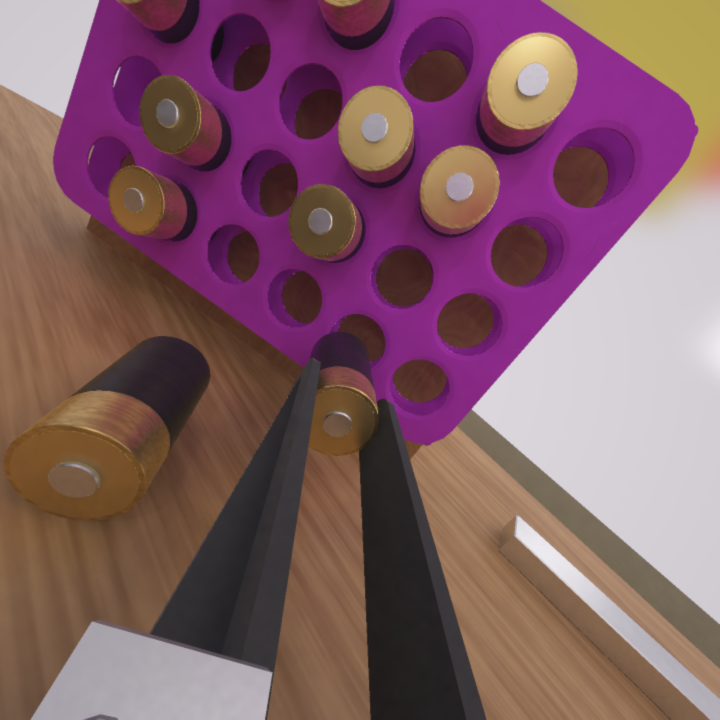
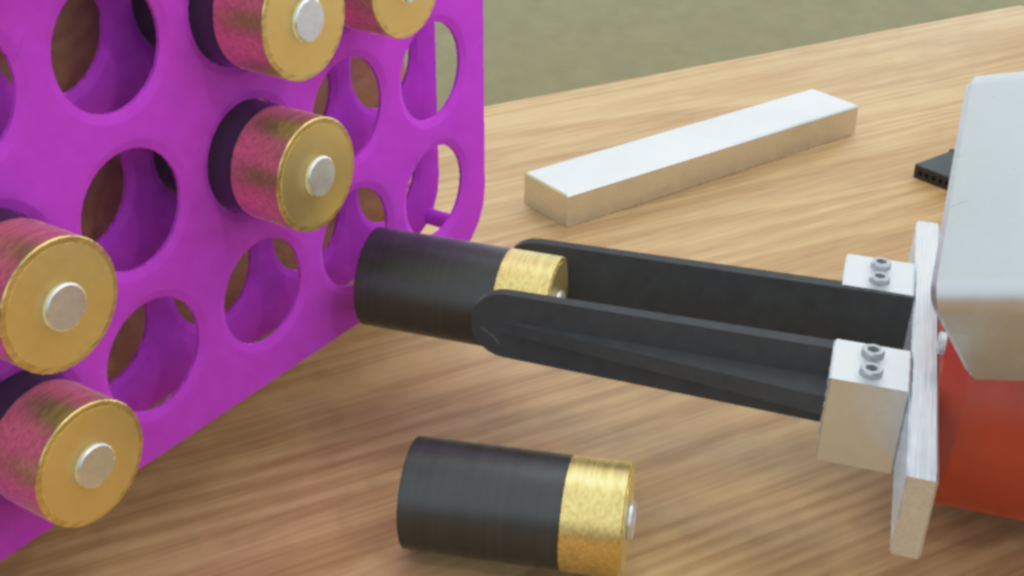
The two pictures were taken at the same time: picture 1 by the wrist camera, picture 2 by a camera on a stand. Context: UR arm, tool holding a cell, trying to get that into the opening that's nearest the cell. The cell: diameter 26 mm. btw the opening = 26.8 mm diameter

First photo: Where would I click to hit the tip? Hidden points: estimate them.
[339, 359]
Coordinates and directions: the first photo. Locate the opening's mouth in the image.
[356, 343]
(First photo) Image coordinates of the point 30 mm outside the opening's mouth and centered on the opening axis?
[340, 357]
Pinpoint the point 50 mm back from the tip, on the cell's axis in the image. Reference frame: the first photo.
[337, 423]
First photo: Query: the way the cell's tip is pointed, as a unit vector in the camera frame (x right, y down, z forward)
[-0.04, -0.40, 0.92]
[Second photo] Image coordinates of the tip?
[371, 275]
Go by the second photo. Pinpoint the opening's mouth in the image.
[358, 238]
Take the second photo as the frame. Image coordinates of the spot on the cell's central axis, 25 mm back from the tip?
[462, 291]
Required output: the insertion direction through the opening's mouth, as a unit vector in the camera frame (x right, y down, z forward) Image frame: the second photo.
[-0.84, -0.26, 0.48]
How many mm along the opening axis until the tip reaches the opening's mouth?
5 mm
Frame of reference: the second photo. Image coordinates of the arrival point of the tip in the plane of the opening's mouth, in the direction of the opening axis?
[356, 270]
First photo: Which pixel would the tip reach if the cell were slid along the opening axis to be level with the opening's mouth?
[342, 356]
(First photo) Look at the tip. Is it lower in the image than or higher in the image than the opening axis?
Lower
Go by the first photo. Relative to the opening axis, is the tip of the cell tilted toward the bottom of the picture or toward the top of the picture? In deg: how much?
Up, 11°
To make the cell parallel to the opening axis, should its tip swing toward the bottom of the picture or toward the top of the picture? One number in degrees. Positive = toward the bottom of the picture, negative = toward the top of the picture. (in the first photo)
11
